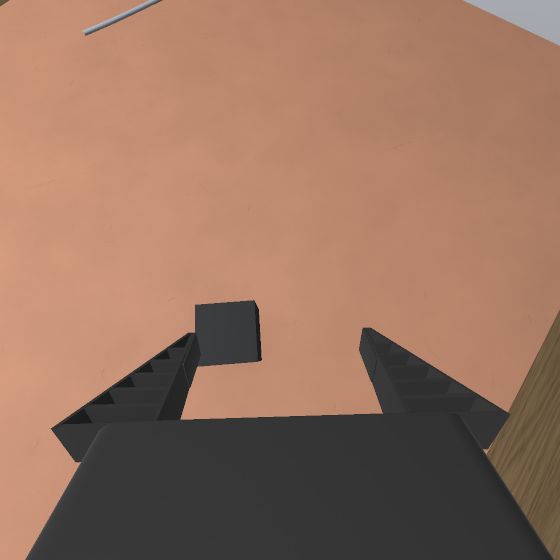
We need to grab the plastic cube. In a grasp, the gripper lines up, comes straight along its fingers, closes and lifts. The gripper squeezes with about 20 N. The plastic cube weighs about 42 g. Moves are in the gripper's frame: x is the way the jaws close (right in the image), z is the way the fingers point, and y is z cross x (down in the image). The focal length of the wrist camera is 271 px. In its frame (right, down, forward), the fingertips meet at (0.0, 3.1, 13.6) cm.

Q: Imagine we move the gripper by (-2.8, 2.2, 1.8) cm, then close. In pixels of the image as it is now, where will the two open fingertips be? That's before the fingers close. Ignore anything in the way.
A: (165, 351) and (301, 347)

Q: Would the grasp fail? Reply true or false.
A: false
